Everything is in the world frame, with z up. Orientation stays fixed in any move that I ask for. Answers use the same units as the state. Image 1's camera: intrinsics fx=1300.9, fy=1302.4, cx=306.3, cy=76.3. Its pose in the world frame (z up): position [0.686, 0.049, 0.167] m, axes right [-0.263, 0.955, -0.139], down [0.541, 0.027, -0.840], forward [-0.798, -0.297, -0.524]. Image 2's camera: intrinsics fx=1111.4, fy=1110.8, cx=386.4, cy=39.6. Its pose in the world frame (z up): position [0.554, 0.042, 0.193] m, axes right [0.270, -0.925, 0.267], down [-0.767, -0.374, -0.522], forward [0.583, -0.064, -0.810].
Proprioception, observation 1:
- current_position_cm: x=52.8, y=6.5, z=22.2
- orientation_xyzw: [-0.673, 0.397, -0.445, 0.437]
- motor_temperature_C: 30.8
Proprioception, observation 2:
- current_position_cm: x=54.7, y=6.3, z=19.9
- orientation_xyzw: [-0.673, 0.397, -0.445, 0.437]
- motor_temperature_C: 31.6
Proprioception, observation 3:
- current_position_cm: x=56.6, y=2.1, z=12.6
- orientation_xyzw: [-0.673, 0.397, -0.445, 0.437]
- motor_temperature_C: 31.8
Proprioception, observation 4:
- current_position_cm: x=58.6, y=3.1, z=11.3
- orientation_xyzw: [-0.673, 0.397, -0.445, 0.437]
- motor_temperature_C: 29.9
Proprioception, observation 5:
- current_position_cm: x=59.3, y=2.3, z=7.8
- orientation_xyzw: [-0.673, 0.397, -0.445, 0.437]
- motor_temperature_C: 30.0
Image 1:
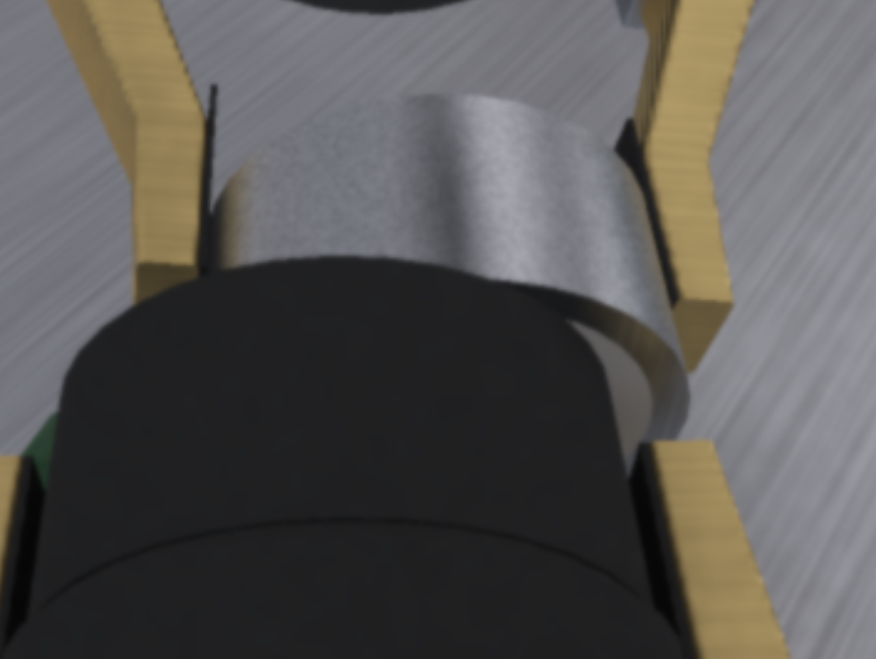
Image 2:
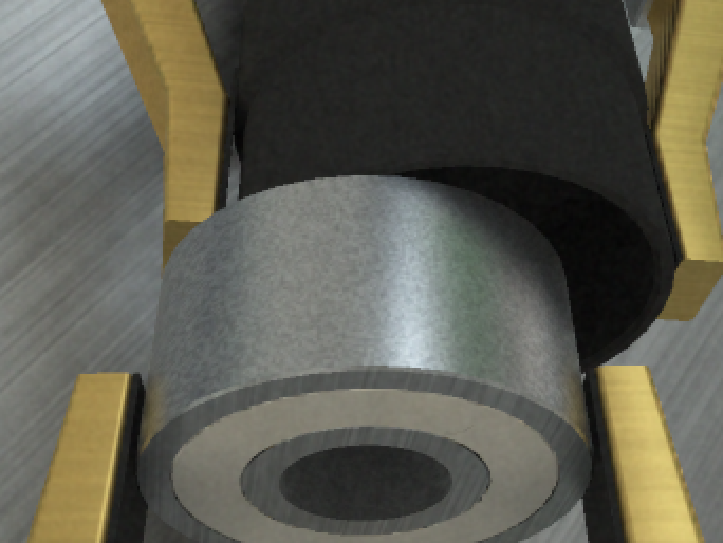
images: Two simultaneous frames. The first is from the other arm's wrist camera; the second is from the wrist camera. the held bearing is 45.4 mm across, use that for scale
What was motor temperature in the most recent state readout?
30.0 C

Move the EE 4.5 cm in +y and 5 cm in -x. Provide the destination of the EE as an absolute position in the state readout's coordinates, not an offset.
x=54.3, y=6.8, z=7.8

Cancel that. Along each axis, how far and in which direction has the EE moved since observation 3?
x=2.7, y=0.2, z=-4.8

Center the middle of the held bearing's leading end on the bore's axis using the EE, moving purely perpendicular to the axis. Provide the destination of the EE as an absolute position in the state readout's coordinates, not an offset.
x=59.6, y=1.4, z=8.1
